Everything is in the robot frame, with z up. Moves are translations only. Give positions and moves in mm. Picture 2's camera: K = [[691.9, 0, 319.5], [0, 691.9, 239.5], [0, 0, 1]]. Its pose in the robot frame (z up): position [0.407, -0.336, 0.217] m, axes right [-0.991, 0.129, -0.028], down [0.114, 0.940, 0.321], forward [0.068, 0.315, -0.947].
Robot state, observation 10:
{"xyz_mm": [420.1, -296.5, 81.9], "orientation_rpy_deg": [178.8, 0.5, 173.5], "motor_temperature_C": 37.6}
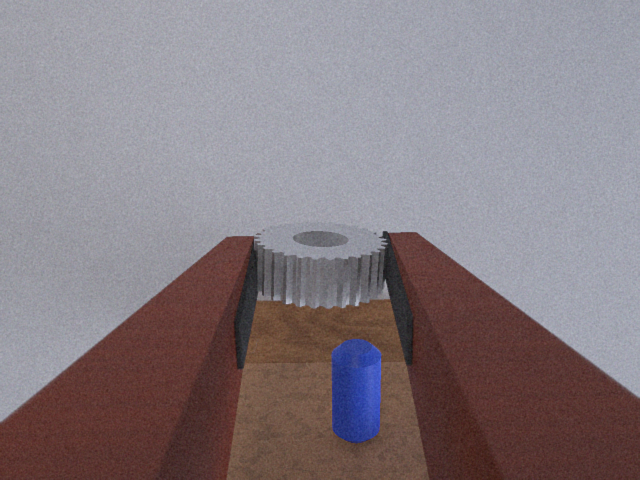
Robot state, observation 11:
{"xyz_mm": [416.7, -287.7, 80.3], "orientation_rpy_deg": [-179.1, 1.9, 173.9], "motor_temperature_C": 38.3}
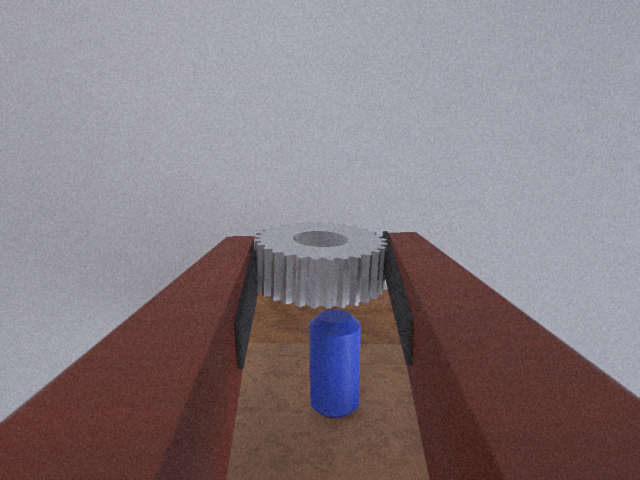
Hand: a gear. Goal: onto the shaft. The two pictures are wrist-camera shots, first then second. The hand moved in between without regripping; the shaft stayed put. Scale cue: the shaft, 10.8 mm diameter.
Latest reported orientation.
[-179.1, 1.9, 173.9]
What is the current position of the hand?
[416.7, -287.7, 80.3]
